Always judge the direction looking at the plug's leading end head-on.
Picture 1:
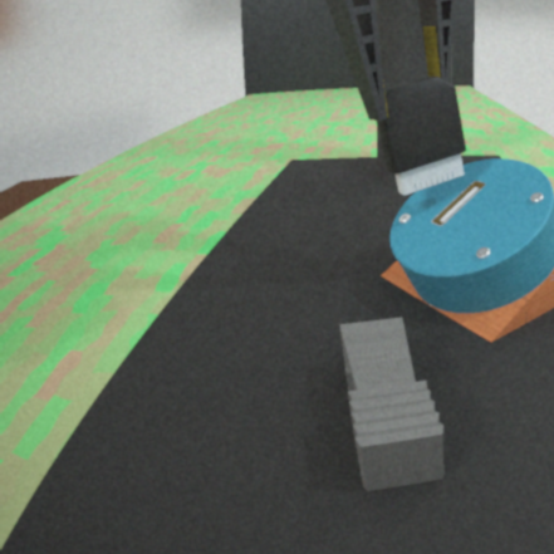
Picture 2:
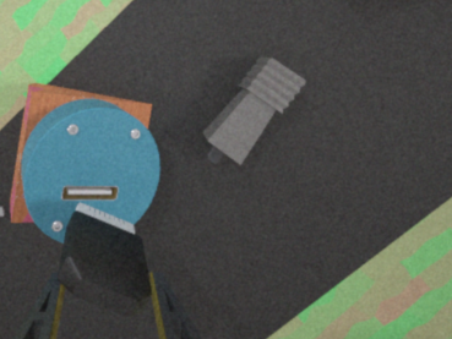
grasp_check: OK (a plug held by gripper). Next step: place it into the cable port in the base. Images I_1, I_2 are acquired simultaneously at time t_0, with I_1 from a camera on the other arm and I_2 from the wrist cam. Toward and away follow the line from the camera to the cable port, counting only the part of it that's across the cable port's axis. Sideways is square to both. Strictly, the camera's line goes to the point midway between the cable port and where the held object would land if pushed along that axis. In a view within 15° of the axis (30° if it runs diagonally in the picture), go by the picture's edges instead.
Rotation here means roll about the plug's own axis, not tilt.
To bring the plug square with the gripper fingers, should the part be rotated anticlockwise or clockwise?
clockwise
